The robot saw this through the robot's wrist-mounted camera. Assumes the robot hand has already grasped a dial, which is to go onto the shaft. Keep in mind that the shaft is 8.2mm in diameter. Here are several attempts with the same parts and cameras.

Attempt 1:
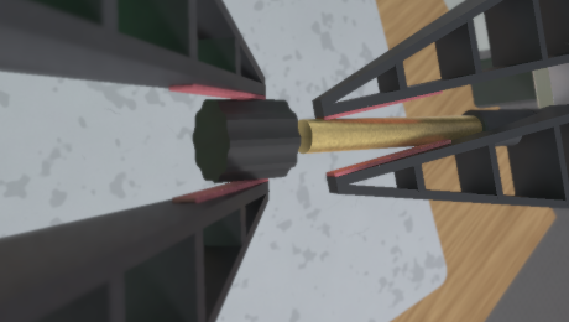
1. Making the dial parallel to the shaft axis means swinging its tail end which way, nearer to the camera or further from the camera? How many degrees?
0.0°
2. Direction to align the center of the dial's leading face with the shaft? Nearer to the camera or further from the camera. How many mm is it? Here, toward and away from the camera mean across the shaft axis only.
0.0 mm
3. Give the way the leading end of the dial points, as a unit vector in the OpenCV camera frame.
[0.81, -0.01, 0.59]
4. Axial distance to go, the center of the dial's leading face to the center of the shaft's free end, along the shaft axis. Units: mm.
6.6 mm

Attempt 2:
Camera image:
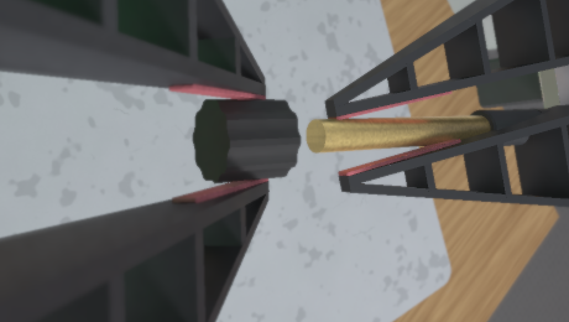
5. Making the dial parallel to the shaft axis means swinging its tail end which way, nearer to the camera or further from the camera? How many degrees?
0.0°
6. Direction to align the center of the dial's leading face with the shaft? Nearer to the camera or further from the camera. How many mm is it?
0.0 mm
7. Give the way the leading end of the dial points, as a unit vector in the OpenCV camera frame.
[0.81, -0.01, 0.59]
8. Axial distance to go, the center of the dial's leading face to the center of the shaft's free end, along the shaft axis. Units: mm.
10.5 mm

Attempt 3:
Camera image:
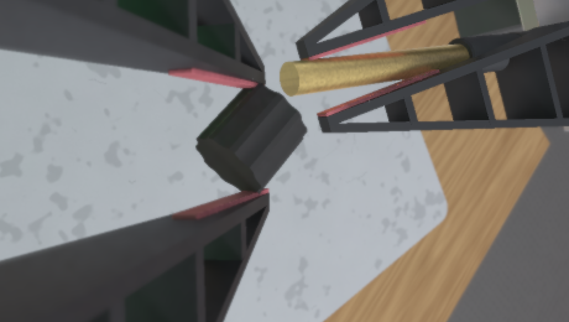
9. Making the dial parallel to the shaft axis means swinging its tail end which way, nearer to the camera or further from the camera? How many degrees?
Further, 1.3°
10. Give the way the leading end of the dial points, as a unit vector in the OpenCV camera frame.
[0.55, -0.68, 0.48]
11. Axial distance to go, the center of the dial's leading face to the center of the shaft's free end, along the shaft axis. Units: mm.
5.3 mm

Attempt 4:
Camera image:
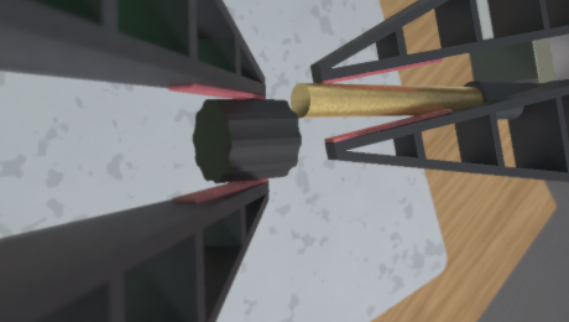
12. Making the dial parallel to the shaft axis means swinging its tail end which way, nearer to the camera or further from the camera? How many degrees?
Further, 1.3°
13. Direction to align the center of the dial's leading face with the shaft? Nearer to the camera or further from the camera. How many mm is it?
Nearer, 1.9 mm
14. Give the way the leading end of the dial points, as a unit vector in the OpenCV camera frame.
[0.79, -0.01, 0.61]
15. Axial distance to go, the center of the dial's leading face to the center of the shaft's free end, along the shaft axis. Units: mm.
4.9 mm

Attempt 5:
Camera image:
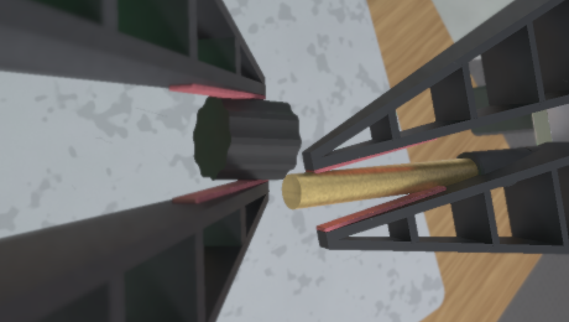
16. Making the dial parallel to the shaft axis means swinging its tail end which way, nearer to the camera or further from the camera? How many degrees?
Further, 1.1°
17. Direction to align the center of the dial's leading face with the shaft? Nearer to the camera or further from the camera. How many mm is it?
Nearer, 0.4 mm
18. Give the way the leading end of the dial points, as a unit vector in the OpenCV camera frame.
[0.80, 0.06, 0.60]
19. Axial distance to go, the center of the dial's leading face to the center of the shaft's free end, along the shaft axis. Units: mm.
2.1 mm

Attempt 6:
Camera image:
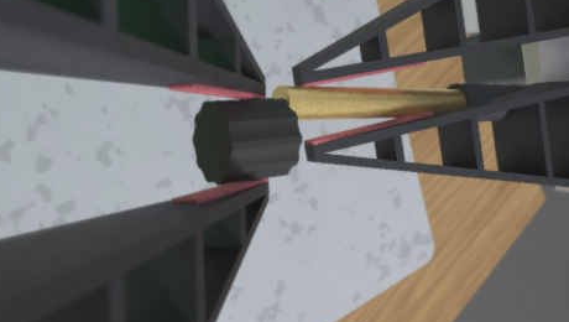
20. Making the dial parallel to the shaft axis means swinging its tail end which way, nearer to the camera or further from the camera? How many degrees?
Further, 1.5°
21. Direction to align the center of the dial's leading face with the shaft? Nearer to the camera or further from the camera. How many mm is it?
Further, 1.5 mm
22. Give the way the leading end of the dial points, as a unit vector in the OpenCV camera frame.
[0.79, -0.05, 0.61]
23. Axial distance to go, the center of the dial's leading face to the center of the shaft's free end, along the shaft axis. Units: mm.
1.5 mm

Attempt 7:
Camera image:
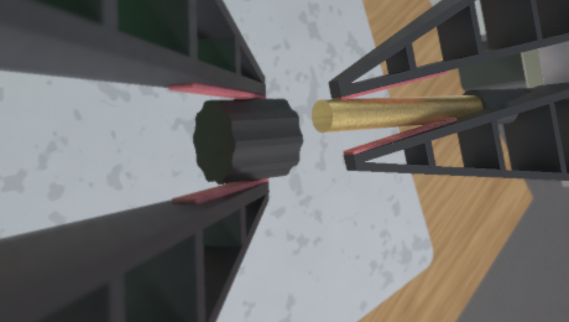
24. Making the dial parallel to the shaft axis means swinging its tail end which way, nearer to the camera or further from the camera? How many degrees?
0.0°
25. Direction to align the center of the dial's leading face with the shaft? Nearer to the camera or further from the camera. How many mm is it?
Further, 0.1 mm
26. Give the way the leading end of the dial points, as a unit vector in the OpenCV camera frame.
[0.77, -0.04, 0.64]
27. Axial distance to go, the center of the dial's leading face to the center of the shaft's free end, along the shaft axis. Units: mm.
13.4 mm

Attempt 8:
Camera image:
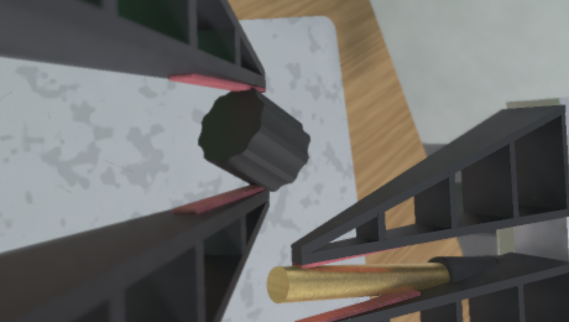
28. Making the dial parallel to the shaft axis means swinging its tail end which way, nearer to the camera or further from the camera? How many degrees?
Further, 11.9°
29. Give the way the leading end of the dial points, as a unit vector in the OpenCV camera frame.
[0.54, 0.44, 0.72]
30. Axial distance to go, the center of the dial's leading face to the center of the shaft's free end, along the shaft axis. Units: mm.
3.6 mm
